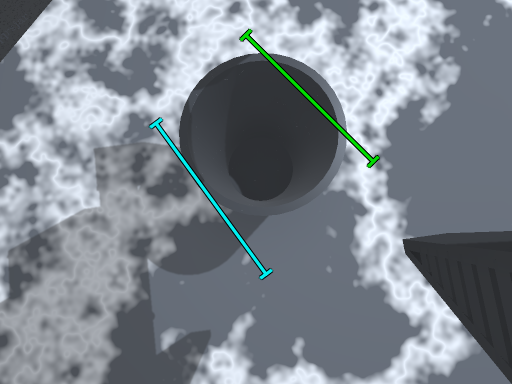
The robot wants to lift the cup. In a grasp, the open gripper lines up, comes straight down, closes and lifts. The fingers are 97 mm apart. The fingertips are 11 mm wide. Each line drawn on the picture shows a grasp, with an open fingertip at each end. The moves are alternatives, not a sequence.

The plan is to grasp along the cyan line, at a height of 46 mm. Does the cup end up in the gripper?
No.

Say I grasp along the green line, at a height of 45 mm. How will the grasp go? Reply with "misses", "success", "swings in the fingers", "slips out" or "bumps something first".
slips out
